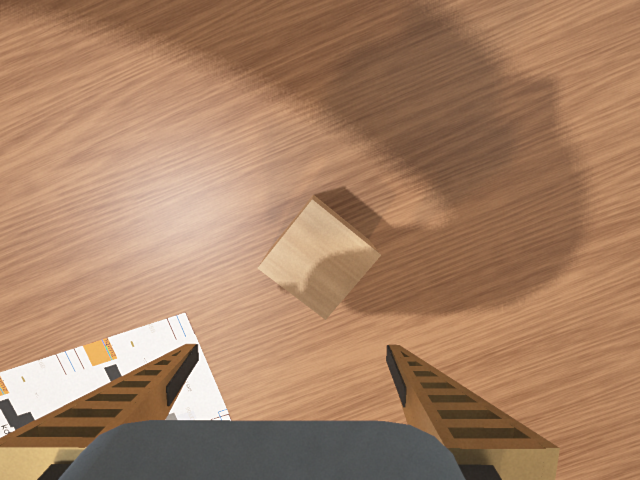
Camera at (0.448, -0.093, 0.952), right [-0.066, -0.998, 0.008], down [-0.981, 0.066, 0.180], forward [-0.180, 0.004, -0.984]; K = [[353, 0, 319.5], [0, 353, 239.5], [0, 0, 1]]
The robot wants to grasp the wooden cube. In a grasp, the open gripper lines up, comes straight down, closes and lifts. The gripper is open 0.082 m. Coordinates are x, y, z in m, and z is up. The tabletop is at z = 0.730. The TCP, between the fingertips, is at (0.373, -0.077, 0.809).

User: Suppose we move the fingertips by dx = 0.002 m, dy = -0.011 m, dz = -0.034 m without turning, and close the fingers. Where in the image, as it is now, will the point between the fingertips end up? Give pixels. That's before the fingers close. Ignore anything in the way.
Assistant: (316, 316)

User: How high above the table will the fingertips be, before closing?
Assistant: 0.045 m

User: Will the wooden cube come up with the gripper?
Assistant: No.
